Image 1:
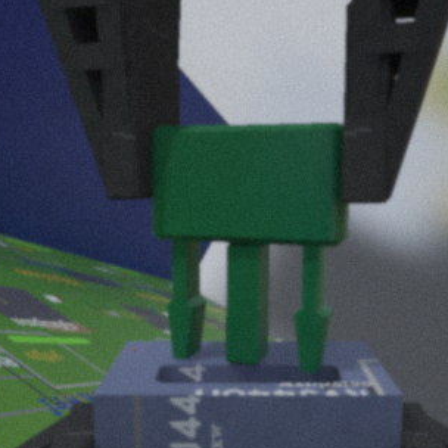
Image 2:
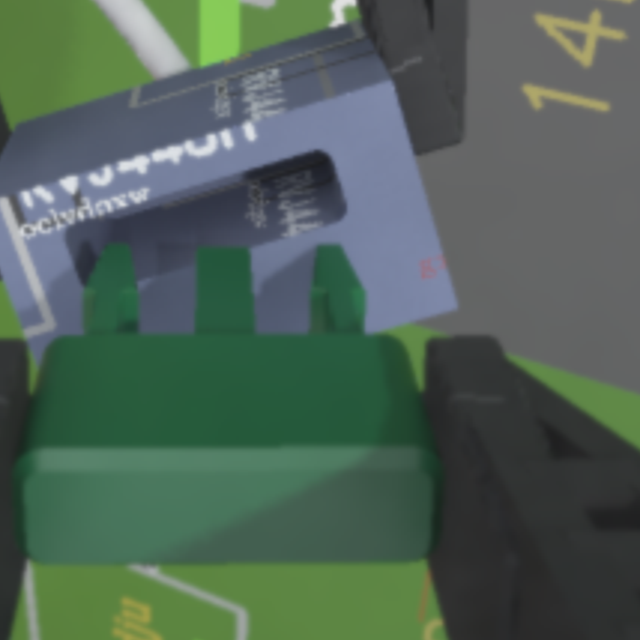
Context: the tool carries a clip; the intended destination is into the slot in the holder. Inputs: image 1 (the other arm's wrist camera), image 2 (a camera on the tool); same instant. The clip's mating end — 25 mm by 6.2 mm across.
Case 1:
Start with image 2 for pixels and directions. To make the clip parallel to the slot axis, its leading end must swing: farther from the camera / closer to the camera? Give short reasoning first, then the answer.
If it were straight, the clip would be seen about 25° from end-on
It's seen about 27° from end-on
Its tail end leans 27 - 25 = 2° farther from the camera, so its leading end points closer to the camera
Answer: Farther

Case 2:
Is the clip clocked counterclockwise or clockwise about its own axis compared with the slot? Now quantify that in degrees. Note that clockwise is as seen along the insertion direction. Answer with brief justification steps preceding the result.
Across its leading end, its midline runs from [104, 273] to [341, 273]
Matched to the slot, that would run from [111, 306] to [337, 240]
So it's rolled about 18° clockwise
Answer: Clockwise, 18 degrees

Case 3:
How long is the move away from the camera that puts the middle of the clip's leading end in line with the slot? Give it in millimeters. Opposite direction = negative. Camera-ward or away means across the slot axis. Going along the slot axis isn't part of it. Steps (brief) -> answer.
Image 2: leading end at [223, 273], slot at [205, 222]
Image 1: leading end at [247, 359], slot at [248, 373]
Let g be the gap along the axis, d the offset away from image 2's camera, and s the offset to the right in image 2
s ≈ 1.7 mm
In image 2 it looks 4.8 mm out along the axis: 0.39 g + 0.92 d - 0.02 s = 4.8
In image 1 it looks 2.1 mm out along the axis: 0.94 g + 0.33 d + 0.1 s = 2.1
Solving: g = 0.2 mm, d = 5.2 mm
Answer: -5.2

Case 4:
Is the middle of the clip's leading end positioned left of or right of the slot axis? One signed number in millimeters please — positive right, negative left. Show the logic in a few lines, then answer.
Leading end at [223, 273], slot at [205, 222]
Gap along the axis ≈ 0.2 mm
Pushed straight in, it lands at [223, 272]
Its miss has a component of 17.6 px right
Scale that way ≈ 10.57 px/mm
Offset = 17.6 / 10.57 = 1.7 mm
Answer: 1.7
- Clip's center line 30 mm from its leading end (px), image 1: [249, 162]
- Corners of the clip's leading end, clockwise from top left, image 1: [171, 357], [187, 347], [323, 361], [316, 373]
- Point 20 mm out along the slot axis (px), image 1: [248, 235]
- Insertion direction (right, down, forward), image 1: [0.00, 0.99, 0.15]
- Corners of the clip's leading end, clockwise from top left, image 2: [103, 244], [342, 243], [340, 302], [105, 303]
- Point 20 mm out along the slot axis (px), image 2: [204, 322]
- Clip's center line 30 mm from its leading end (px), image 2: [227, 469]
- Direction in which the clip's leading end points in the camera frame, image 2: [-0.01, -0.27, 0.96]
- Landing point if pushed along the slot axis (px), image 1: [247, 361]
